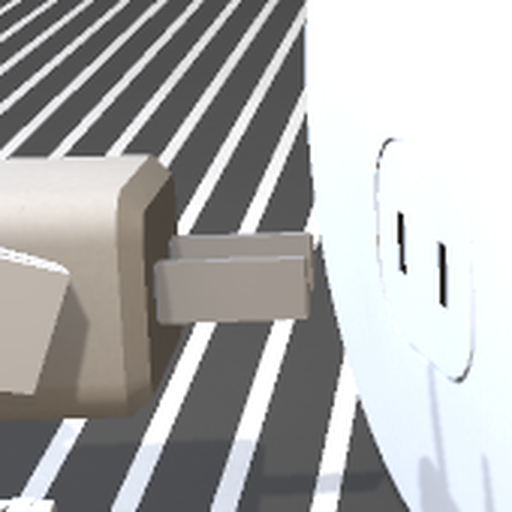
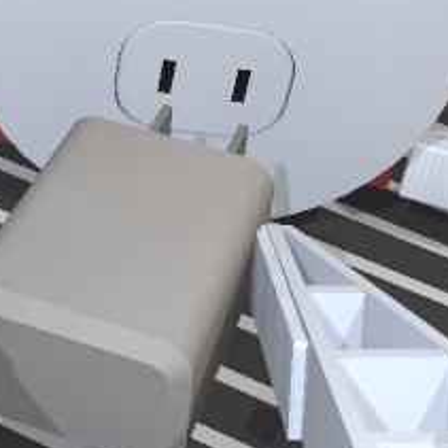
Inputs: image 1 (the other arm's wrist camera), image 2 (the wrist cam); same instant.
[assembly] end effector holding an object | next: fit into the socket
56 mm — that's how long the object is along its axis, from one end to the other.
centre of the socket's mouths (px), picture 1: [421, 258]
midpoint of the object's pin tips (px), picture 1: [312, 274]
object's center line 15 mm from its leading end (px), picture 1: [169, 278]
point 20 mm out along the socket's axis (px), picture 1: [242, 285]
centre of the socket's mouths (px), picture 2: [204, 81]
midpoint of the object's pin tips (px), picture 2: [205, 129]
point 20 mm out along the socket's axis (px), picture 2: [205, 161]
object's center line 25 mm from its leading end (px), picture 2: [150, 228]
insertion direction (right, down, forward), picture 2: [0.00, -0.60, 0.80]
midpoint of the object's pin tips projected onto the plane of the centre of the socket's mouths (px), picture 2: [204, 81]
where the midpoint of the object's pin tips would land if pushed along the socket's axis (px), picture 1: [421, 257]

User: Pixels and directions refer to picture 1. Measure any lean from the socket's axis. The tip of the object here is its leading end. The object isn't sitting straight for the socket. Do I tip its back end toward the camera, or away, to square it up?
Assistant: Toward

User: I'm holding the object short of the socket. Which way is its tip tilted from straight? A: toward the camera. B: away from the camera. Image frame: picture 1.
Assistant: A

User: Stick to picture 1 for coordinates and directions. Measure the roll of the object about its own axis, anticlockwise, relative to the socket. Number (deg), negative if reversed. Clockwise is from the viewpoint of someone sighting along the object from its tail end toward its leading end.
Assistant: 6

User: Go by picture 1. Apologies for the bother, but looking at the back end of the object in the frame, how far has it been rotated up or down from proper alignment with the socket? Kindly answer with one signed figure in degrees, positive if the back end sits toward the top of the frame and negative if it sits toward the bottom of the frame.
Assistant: +7°
